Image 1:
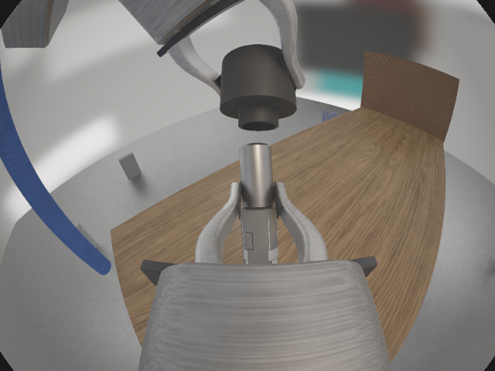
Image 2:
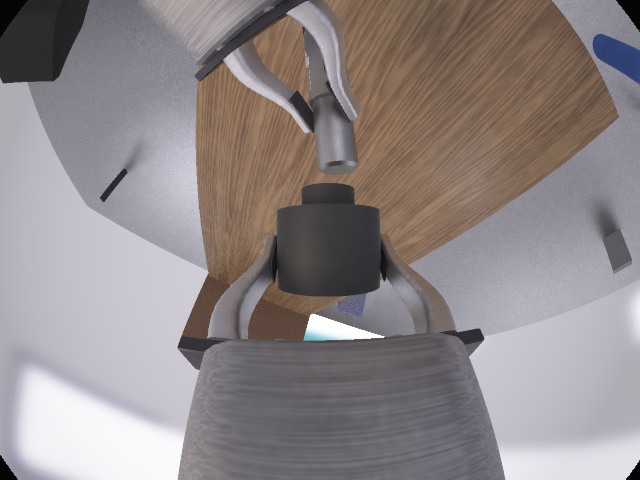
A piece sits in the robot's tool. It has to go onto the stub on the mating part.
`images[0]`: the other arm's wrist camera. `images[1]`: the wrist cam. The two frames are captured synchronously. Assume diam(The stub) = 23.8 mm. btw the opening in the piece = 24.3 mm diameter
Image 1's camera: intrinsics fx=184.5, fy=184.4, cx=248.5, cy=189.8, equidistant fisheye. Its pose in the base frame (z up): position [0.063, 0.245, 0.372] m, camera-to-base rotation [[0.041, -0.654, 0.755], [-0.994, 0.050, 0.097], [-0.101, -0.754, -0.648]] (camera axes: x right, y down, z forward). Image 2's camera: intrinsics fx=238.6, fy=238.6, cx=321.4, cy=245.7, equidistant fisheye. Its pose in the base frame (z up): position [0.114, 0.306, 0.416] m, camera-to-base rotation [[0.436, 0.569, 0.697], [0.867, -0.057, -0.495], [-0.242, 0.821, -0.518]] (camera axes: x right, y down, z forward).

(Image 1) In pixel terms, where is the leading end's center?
x=258, y=126
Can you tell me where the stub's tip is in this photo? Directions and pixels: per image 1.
x=255, y=145
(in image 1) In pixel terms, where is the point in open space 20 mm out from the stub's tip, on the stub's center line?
x=253, y=120
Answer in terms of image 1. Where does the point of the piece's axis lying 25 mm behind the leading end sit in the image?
x=258, y=94
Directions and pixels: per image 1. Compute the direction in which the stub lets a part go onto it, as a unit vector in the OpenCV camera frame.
[0.05, 1.00, 0.03]
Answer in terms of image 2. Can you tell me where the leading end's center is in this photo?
x=328, y=189
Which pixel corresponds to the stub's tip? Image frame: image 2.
x=338, y=170
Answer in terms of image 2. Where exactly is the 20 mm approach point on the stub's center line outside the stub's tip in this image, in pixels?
x=342, y=204
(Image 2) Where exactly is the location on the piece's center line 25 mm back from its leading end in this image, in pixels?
x=328, y=235
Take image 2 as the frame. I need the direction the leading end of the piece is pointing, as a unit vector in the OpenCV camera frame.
[-0.01, -1.00, -0.02]
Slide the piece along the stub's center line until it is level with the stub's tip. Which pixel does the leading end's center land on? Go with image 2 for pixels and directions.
x=326, y=168
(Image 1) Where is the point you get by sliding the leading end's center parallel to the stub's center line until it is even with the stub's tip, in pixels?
x=259, y=142
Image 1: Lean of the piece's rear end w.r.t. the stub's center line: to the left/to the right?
right
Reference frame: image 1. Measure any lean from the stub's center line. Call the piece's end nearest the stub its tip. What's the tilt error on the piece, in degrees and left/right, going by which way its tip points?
3° left
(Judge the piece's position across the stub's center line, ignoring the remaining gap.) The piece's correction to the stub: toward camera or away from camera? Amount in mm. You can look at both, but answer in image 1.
Away from camera, 9 mm.
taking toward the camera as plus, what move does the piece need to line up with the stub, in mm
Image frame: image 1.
-9 mm
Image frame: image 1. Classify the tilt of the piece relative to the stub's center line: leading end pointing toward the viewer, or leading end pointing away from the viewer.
away
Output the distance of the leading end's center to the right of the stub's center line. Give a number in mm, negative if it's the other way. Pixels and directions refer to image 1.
+3
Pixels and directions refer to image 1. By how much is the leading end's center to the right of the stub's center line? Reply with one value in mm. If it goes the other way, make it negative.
+3
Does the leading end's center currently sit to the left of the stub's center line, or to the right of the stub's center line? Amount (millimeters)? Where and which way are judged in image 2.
7 mm left
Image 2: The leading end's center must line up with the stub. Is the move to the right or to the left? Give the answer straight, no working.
right
